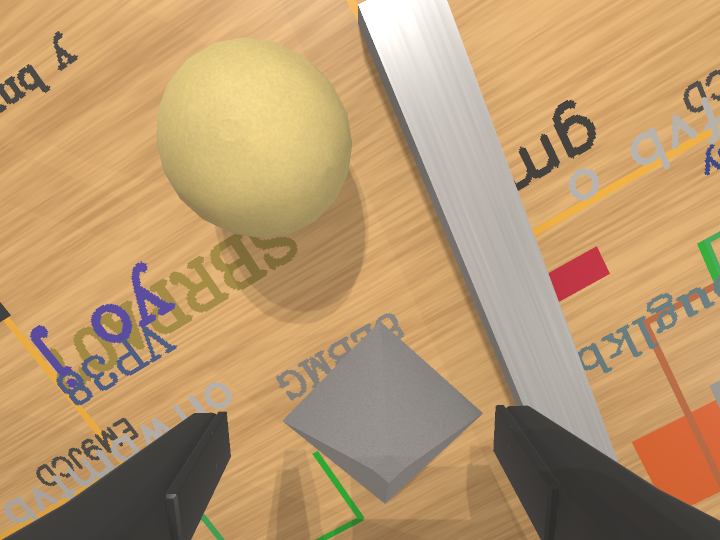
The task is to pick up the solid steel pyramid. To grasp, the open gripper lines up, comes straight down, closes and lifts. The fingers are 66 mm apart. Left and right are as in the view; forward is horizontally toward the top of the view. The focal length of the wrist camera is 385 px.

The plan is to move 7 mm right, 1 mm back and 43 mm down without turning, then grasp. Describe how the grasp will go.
A finger catches its edge, and pushes it aside.

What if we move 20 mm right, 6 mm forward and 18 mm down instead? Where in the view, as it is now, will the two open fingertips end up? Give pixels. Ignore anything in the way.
(317, 377) and (542, 372)
